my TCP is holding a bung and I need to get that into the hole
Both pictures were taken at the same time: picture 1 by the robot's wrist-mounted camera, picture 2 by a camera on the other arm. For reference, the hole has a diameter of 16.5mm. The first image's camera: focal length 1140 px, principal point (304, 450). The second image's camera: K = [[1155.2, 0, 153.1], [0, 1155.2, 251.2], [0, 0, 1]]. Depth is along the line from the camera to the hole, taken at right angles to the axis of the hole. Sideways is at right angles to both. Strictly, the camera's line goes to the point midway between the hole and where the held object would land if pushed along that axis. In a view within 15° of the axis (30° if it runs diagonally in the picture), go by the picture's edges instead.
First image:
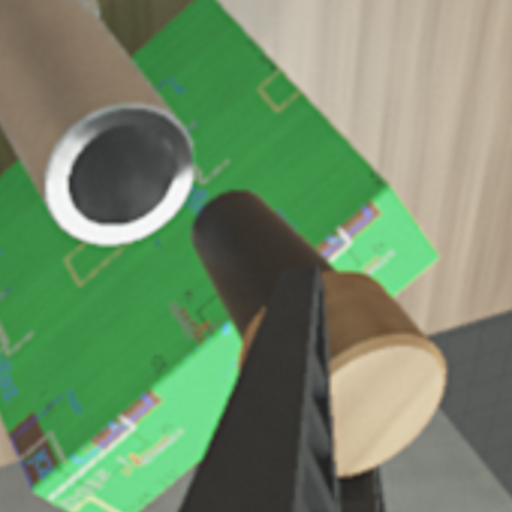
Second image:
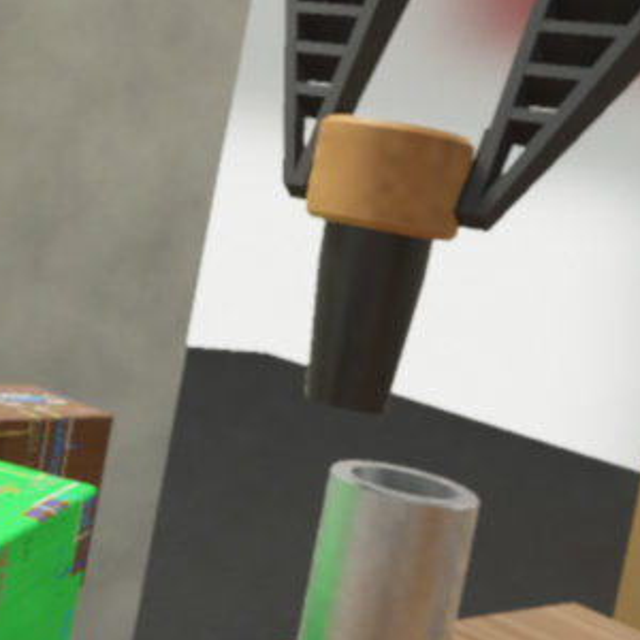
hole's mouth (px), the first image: (122, 177)
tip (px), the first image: (229, 226)
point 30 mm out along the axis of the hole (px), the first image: (207, 304)
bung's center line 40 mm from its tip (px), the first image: (366, 409)
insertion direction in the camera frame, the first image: [-0.45, -0.67, 0.60]
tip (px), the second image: (345, 403)
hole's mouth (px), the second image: (404, 481)
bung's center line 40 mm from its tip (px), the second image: (397, 134)
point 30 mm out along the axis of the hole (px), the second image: (443, 286)
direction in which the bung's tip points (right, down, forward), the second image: [-0.18, 0.98, 0.05]
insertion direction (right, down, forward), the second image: [-0.18, 0.98, 0.05]
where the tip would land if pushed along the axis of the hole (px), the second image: (331, 473)
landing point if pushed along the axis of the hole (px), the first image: (199, 186)

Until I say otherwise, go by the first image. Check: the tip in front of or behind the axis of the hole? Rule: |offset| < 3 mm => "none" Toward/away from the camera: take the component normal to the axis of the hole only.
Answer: behind

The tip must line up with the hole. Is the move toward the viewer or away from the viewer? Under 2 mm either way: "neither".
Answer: toward

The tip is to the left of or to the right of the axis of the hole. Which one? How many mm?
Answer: right, 8 mm

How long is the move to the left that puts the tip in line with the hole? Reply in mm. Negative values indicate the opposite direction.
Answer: 8
